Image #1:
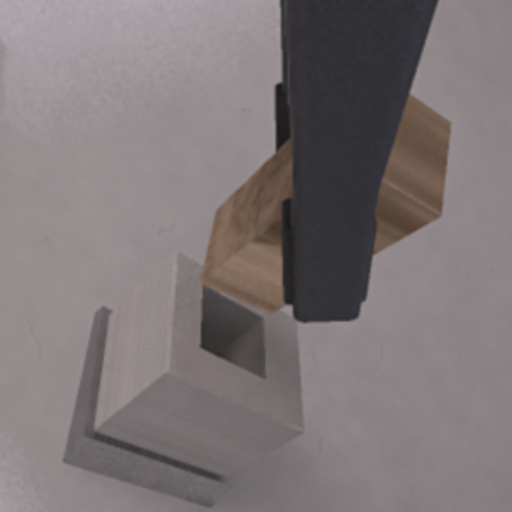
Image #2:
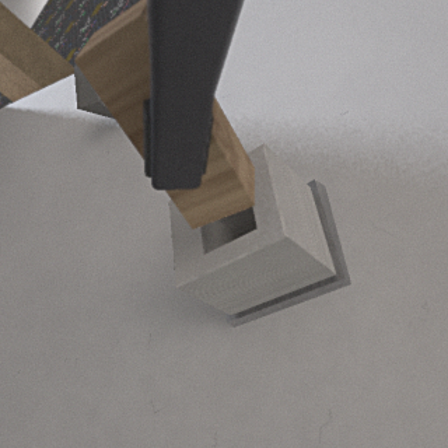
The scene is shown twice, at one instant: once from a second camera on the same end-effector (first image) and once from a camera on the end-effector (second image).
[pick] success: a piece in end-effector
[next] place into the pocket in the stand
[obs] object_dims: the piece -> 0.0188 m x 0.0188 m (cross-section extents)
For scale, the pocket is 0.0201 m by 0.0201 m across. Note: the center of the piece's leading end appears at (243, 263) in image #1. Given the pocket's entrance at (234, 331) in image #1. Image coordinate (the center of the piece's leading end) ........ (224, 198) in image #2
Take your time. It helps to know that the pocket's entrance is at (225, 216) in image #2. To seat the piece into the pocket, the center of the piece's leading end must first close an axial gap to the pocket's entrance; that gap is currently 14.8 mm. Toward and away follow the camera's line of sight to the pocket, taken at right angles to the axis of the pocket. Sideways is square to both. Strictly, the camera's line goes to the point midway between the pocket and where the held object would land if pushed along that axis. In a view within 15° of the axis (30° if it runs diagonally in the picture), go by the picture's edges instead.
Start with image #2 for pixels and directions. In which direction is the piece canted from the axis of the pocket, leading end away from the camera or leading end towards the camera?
Towards
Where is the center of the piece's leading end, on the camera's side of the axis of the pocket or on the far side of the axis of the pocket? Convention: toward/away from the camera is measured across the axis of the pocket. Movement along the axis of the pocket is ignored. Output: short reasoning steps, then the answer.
Image #2: leading end at (224, 198), pocket at (225, 216)
Image #1: leading end at (243, 263), pocket at (234, 331)
Let g be the gap along the axis, d the offset away from image #2's camera, and s the offset downward in image #2
s ≈ -4.2 mm
In image #2 it looks 3.2 mm out along the axis: 0.71 g + 0.7 d + 0.01 s = 3.2
In image #1 it looks 11.5 mm out along the axis: 0.8 g - 0.2 d + 0.57 s = 11.5
Solving: g = 14.8 mm, d = -10.4 mm
Final answer: Camera's side
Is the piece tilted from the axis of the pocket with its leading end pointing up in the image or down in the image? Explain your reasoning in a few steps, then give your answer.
Leading end at (224, 198)
50 mm back along its center line: (126, 42)
If it were straight, that would be at (93, 99)
The difference has a component of 69.6 px up in the image
At about 4.53 px/mm, that's 69.6 / 4.53 = 15.4 mm
Its rear end leans asin(15.4 / 50) = 18° that way, so its leading end points down in the image
Final answer: Down
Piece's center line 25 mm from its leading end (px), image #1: (303, 217)
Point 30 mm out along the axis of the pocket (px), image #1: (319, 264)
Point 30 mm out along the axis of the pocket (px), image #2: (164, 172)
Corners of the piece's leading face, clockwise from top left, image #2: (198, 192), (255, 168), (255, 206), (193, 230)
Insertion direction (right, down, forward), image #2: [0.69, 0.37, 0.62]
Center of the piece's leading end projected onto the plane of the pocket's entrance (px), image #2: (252, 219)
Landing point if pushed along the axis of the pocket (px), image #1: (205, 296)
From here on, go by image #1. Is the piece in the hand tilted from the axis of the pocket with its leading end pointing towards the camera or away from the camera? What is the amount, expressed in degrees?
21 deg away
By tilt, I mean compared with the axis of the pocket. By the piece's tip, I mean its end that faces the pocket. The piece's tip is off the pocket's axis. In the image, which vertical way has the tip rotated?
Up
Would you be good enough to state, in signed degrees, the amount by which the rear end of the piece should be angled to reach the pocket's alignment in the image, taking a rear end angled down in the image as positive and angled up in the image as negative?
-3°
